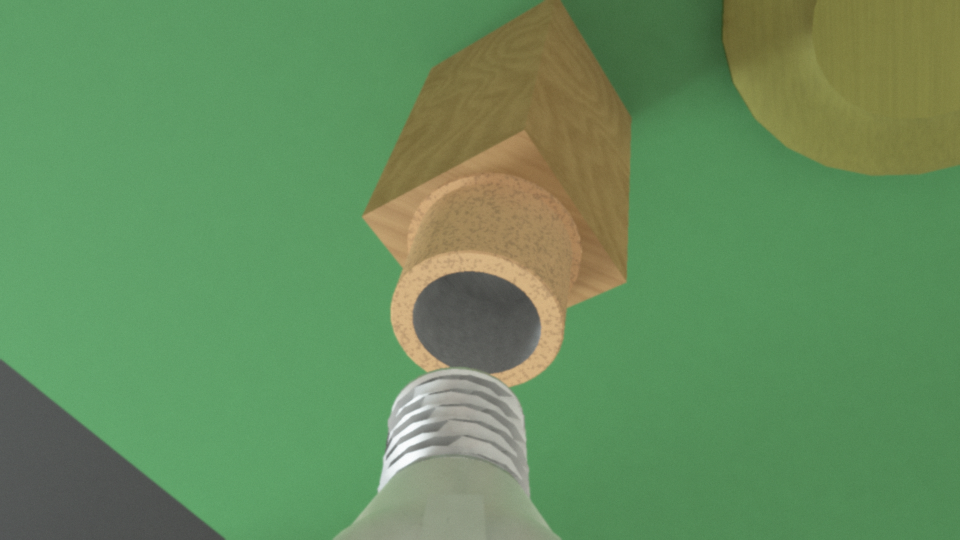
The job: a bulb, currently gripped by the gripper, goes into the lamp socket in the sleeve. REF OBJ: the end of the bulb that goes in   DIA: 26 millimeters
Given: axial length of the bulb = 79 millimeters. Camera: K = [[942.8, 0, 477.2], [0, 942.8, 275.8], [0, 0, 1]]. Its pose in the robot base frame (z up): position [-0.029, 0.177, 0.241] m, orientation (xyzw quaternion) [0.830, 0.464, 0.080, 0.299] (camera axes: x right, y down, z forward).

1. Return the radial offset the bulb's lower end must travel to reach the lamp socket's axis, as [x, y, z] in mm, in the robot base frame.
[-3.2, 2.2, 0.0]
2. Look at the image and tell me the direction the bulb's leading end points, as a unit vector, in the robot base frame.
[0.00, -0.17, -0.99]
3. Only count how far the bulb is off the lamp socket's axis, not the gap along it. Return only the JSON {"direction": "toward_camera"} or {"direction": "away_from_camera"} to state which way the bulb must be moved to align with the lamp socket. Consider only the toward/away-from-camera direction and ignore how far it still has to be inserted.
{"direction": "toward_camera"}
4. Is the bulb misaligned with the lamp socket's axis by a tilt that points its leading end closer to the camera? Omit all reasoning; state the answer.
no
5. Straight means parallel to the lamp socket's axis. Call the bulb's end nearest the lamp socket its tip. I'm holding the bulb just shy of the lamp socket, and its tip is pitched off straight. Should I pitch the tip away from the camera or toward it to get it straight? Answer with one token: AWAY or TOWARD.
TOWARD
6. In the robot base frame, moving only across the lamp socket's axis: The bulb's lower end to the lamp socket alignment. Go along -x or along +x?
-x
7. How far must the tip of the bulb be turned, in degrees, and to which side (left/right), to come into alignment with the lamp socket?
7 degrees, right
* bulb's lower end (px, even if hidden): (457, 419)
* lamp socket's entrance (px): (476, 324)
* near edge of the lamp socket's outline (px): (488, 273)
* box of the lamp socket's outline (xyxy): [412, 271, 540, 374]
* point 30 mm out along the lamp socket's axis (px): (452, 426)
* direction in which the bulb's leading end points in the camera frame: [0.01, -0.50, 0.87]
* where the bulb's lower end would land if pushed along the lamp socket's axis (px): (476, 339)
